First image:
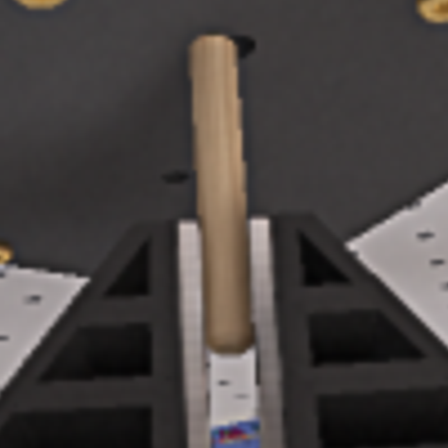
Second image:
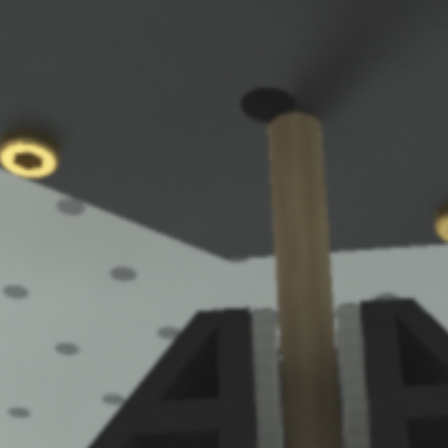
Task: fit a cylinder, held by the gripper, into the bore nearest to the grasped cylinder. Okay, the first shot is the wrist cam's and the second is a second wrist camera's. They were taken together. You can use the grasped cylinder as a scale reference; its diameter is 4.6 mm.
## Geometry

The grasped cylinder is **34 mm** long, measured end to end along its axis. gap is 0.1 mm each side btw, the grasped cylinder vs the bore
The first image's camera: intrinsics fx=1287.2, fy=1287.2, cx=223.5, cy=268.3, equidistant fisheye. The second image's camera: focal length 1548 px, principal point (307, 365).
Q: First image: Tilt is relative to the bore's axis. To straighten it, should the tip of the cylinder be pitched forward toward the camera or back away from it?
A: The tip should be pitched forward toward the camera.

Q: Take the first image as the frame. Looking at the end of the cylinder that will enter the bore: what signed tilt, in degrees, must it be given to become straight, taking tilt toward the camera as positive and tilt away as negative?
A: 4°

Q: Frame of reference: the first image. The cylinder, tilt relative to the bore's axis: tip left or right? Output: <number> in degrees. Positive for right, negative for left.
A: 4

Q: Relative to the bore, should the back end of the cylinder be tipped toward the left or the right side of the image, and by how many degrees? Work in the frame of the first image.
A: Toward the right side, 4 degrees

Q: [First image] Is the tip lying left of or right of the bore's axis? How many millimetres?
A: left, 2.0 mm

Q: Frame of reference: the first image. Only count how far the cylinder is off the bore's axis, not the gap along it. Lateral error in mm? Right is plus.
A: -2.0 mm

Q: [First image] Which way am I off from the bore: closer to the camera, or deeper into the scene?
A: Closer to the camera.
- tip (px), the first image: (212, 43)
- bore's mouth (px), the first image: (232, 48)
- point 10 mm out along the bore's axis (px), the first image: (246, 131)
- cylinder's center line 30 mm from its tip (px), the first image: (228, 310)
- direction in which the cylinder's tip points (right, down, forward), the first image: [-0.05, -0.89, 0.44]
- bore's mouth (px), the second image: (268, 105)
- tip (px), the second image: (294, 122)
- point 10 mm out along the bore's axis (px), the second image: (264, 199)
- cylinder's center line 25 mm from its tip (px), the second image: (310, 380)
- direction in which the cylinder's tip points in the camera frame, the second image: [-0.05, -0.89, 0.44]
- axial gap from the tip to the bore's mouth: 0.3 mm
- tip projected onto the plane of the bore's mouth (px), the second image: (294, 119)
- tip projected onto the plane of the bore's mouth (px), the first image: (211, 40)

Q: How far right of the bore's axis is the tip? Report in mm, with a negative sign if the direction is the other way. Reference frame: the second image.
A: 2.3

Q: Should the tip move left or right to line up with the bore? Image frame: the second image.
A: left
